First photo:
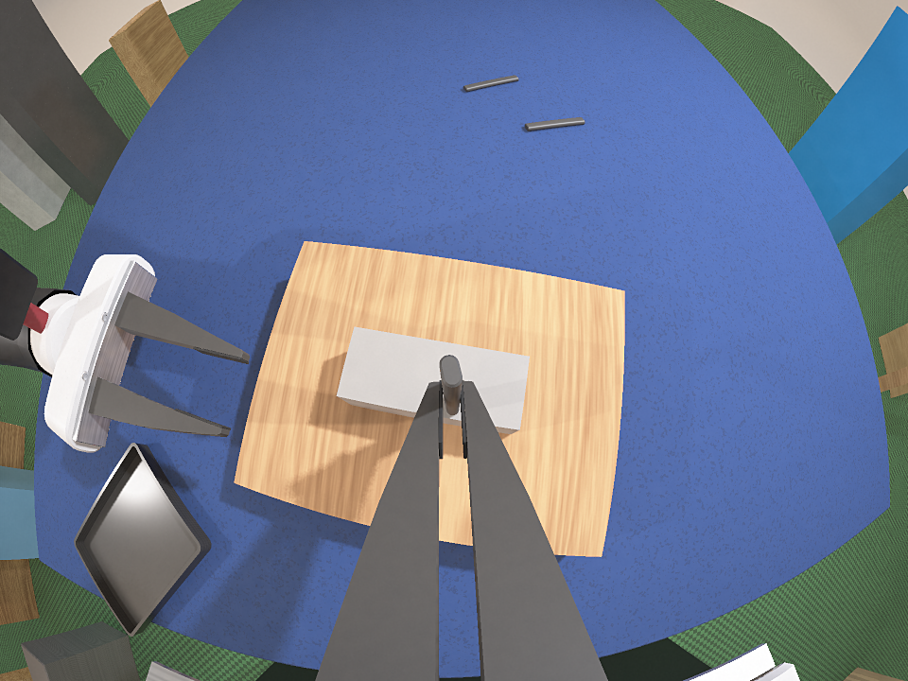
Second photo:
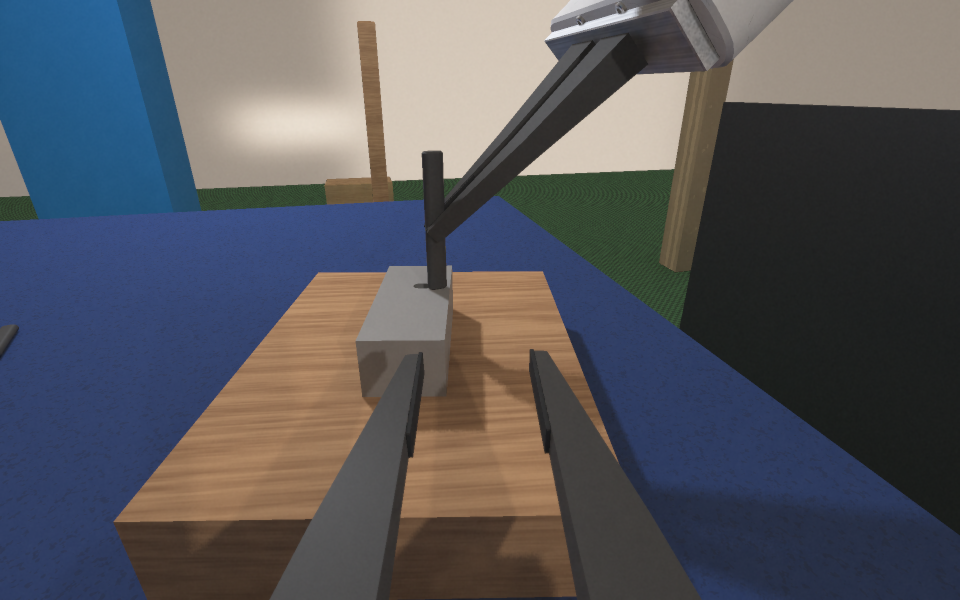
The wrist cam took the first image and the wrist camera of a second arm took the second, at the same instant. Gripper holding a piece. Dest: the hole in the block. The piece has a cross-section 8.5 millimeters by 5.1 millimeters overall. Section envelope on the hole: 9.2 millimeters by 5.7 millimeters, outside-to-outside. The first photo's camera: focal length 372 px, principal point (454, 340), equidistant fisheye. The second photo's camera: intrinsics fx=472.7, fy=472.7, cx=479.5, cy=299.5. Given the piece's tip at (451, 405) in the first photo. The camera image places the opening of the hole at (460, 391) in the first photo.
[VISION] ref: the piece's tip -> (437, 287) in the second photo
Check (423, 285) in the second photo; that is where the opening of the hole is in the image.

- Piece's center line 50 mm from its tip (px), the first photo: (450, 377)
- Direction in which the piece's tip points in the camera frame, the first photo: [0.00, 0.32, 0.95]
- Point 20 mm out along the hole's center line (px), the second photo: (421, 242)
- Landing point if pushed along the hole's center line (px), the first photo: (451, 405)
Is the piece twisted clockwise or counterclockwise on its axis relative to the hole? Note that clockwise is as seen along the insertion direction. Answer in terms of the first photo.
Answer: Counterclockwise
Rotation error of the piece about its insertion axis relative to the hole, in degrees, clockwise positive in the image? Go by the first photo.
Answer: -23
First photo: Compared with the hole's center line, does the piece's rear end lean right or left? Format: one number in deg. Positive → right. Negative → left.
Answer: 0
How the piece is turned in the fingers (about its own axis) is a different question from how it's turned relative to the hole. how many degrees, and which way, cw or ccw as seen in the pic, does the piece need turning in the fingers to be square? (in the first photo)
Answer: 12° cw
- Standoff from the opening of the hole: 0 mm
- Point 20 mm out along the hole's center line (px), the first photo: (461, 380)
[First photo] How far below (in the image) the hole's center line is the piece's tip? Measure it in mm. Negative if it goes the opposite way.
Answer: 6
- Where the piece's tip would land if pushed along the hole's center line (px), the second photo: (437, 287)
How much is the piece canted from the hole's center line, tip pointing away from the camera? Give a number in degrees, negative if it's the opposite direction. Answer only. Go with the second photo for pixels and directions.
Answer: 0
